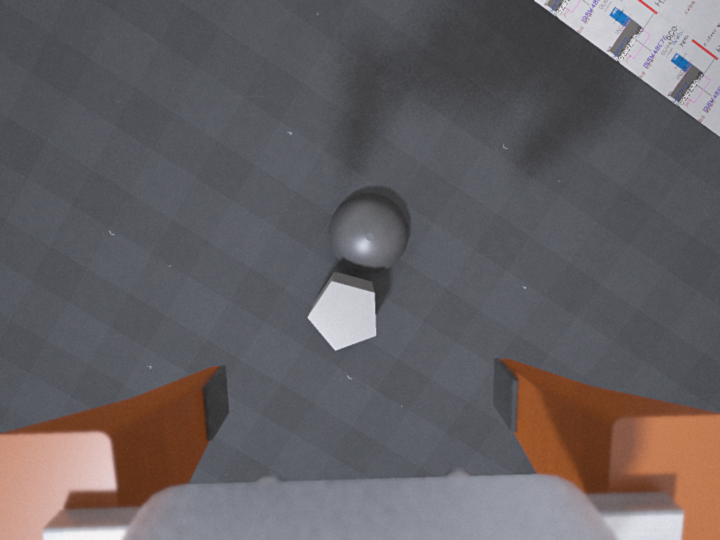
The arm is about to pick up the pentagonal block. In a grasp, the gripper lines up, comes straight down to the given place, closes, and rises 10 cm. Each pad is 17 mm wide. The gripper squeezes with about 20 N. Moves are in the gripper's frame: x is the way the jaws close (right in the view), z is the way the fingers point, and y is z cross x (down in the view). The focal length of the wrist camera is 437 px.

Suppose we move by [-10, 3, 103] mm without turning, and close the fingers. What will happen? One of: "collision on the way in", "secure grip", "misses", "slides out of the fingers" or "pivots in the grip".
secure grip
